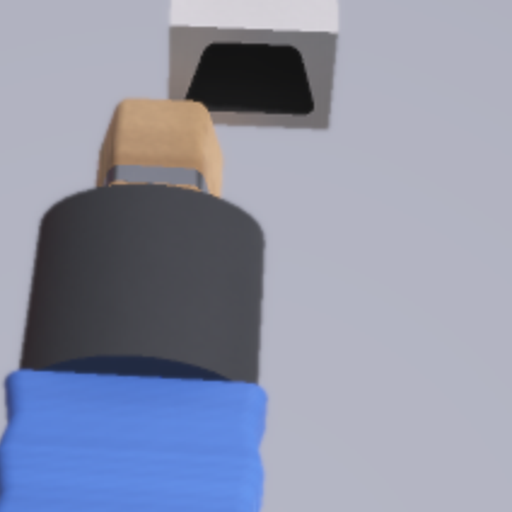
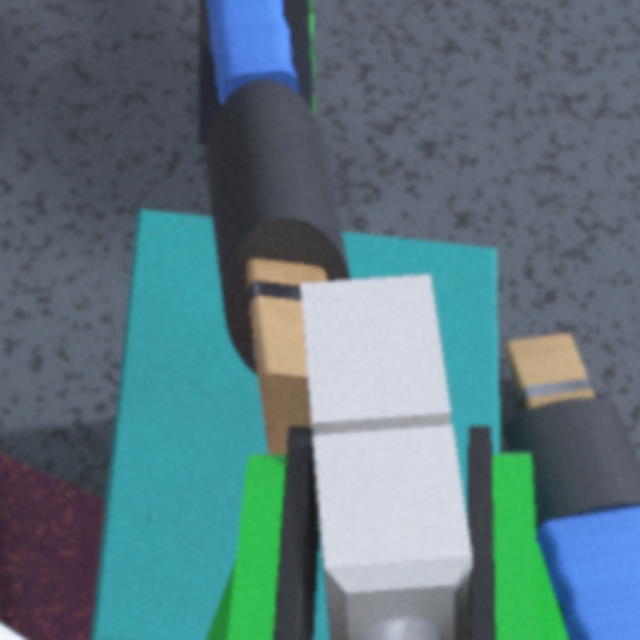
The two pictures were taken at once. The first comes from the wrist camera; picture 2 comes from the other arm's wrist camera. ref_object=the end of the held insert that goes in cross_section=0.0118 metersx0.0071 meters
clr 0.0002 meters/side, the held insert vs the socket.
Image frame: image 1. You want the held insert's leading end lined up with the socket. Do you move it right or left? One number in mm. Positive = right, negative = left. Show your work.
Tip at (162, 128), socket at (250, 78)
Gap along the axis ≈ 0.4 mm
Pushed straight in, it lands at (162, 126)
Its miss has a component of 86.3 px left
Scale that way ≈ 10.74 px/mm
Offset = 86.3 / 10.74 = 8.0 mm
=> +8.0
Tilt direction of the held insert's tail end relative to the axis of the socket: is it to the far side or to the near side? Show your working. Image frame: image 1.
Tip at (162, 128)
30 mm back along its center line: (140, 357)
If it were straight, that would be at (147, 344)
The difference has a component of 13.5 px to the far side
At about 8.88 px/mm, that's 13.5 / 8.88 = 1.5 mm
Its tail end leans asin(1.5 / 30) = 3° that way, so its tip points to the near side
=> Far side
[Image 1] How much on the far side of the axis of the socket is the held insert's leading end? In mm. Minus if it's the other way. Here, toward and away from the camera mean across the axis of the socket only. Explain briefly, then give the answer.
Image 1: tip at (162, 128), socket at (250, 78)
Image 2: tip at (306, 417), socket at (368, 348)
Let g be the gap along the axis, d the offset away from image 1's camera, and s the offset to the right in image 1
s ≈ -8.0 mm
In image 1 it looks 4.7 mm out along the axis: 0.57 g + 0.82 d + 0.03 s = 4.7
In image 2 it looks -6.1 mm across the axis (right is positive): -1.0 d + 0.05 s = -6.1
Solving: g = 0.5 mm, d = 5.7 mm
=> +5.7
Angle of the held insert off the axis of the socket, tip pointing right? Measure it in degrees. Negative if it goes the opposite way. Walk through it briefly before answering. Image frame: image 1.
Tip at (162, 128)
30 mm back along its center line: (140, 357)
If it were straight, that would be at (147, 344)
The difference has a component of 6.6 px left
At about 11.75 px/mm, that's 6.6 / 11.75 = 0.6 mm
Its tail end leans asin(0.6 / 30) = 1° that way, so its tip points right
=> +1
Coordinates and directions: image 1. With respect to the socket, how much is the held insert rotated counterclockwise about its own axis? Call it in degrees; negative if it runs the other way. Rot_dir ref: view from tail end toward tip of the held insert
0
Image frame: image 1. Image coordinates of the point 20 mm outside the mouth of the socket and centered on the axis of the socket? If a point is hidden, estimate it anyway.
(247, 216)
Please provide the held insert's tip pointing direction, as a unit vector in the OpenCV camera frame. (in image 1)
[0.06, -0.80, 0.60]
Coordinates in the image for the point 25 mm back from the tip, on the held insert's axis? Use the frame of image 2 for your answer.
(277, 236)
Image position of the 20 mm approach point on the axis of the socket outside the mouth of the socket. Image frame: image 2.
(351, 196)
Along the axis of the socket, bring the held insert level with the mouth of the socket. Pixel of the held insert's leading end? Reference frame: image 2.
(306, 421)
